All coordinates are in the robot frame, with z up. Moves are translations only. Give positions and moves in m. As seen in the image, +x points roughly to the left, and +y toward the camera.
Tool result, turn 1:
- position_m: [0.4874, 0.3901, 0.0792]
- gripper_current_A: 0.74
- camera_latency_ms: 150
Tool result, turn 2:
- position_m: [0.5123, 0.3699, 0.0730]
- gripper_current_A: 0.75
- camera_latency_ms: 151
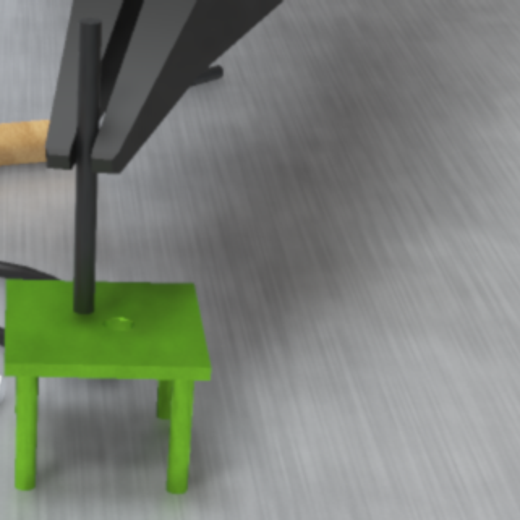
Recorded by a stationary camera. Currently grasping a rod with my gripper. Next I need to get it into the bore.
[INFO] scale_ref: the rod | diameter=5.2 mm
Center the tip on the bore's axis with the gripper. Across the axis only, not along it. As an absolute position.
[0.5042, 0.3748, 0.0730]

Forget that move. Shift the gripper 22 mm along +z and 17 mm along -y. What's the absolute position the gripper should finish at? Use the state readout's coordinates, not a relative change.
[0.5123, 0.3529, 0.0950]

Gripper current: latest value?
0.75 A

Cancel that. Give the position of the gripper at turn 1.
[0.4874, 0.3901, 0.0792]

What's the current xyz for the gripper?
[0.5123, 0.3699, 0.0730]
